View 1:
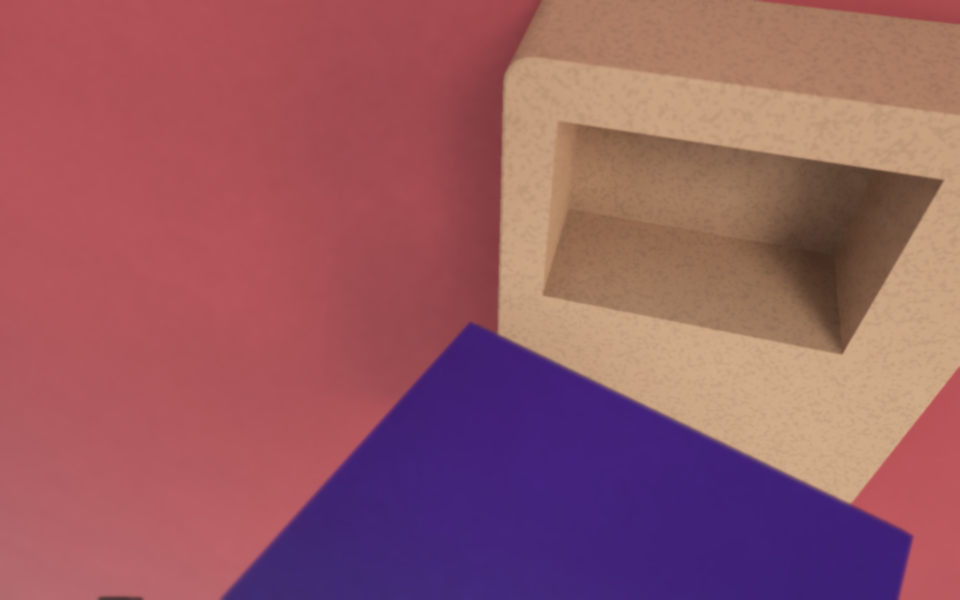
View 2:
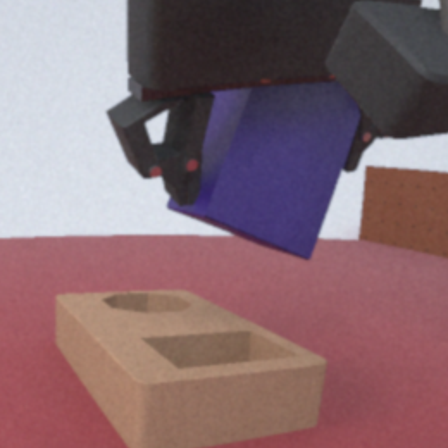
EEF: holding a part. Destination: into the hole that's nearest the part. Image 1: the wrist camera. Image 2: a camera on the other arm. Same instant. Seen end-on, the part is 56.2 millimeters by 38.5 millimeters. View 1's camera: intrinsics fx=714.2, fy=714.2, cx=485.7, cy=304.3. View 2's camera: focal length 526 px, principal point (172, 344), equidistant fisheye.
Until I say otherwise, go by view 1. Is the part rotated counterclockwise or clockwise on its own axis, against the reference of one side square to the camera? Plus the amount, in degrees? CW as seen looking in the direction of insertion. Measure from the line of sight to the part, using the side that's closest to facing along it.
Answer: Counterclockwise, 5°
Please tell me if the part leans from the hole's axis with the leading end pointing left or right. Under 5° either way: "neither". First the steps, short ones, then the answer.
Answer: Leading end at (641, 491)
10 mm back along its center line: (610, 549)
If it were straight, that would be at (631, 558)
The difference has a component of 22.8 px left
At about 7.82 px/mm, that's 22.8 / 7.82 = 2.9 mm
Its tail end leans asin(2.9 / 10) = 17° that way, so its leading end points right
Answer: Right
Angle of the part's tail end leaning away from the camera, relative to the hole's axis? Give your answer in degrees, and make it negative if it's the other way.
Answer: -4
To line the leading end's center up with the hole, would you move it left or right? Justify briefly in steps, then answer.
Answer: Leading end at (641, 491), hole at (711, 246)
Gap along the axis ≈ 50.7 mm
Pushed straight in, it lands at (674, 253)
Its miss has a component of 35.9 px left
Scale that way ≈ 5.63 px/mm
Offset = 35.9 / 5.63 = 6.4 mm
Answer: Right
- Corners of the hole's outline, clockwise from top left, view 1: (557, 120), (944, 179), (842, 354), (542, 295)
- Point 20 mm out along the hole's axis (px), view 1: (704, 326)
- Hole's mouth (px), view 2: (219, 347)
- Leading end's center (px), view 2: (237, 233)
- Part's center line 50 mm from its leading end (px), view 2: (274, 130)
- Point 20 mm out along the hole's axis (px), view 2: (223, 303)
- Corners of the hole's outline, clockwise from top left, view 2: (140, 337), (251, 330), (301, 356), (178, 368)
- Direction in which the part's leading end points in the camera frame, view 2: [-0.34, 0.92, 0.19]
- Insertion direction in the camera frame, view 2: [-0.06, 0.95, 0.30]
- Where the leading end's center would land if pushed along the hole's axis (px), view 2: (227, 344)
